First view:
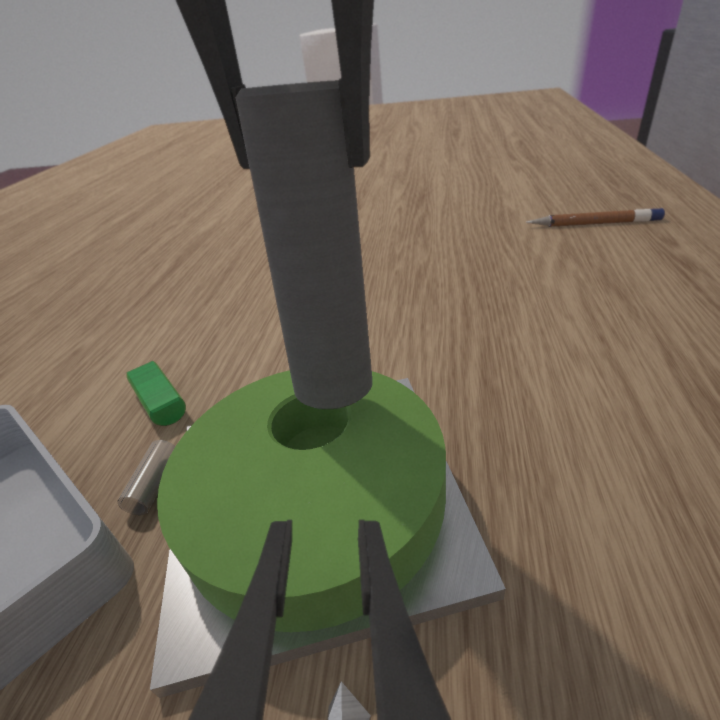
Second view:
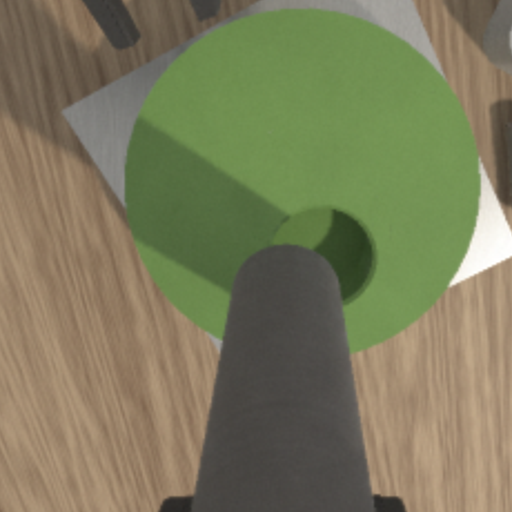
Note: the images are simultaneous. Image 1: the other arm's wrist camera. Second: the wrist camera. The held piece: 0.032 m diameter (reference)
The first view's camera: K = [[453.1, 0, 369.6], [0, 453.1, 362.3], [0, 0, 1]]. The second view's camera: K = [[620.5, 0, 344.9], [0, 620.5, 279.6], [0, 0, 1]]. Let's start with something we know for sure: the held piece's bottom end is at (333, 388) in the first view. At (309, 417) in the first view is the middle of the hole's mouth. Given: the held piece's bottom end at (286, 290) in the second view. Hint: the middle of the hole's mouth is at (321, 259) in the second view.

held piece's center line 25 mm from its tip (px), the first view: (326, 334)
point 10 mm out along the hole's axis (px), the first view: (305, 400)
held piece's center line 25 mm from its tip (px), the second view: (285, 333)
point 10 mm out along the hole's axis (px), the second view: (323, 269)
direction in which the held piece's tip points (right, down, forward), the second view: [-0.08, -0.44, 0.89]
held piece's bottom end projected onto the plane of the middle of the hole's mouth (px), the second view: (287, 276)
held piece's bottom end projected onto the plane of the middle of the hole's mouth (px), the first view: (338, 411)

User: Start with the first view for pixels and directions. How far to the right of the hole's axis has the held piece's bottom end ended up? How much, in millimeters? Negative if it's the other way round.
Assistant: 12.5

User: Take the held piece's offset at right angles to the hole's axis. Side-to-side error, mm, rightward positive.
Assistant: 12.5 mm

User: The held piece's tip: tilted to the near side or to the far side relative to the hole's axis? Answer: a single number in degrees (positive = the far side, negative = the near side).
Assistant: -6

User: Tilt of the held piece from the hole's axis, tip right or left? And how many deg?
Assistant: 3 deg left

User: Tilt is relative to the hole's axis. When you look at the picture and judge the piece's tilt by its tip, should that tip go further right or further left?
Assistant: The tip should go further right.

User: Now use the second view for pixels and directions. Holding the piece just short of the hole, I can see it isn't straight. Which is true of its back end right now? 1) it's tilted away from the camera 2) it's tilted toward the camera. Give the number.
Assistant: 1

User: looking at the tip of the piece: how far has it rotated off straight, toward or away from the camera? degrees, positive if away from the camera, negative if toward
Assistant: -7°
